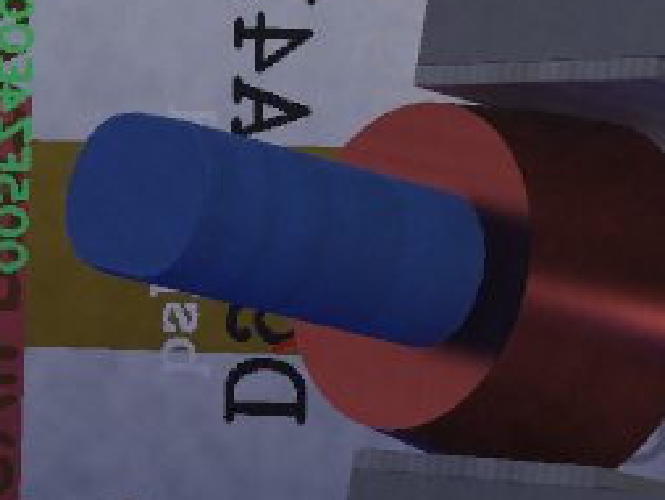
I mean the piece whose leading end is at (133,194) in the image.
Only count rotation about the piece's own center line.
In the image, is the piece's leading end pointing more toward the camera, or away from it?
Toward
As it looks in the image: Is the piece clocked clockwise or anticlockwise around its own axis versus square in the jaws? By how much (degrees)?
Clockwise, 7°
